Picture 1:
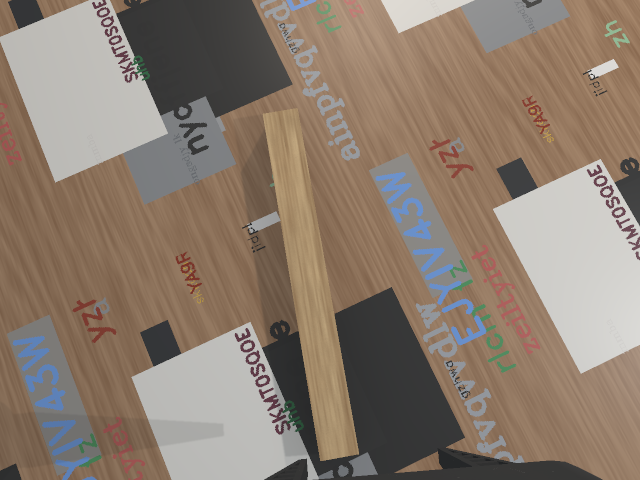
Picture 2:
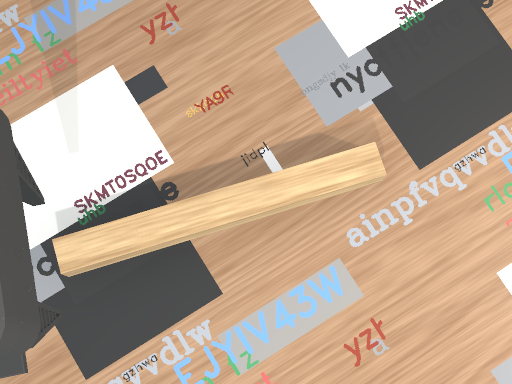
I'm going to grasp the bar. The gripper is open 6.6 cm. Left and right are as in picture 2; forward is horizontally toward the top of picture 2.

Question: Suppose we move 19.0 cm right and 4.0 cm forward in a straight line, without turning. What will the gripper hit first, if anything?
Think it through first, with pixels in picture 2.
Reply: Path of the gripper's tip: (47, 257) to (360, 191)
Height above the table: 12.2 cm to 12.2 cm
Nothing is in the way.
Answer: Nothing
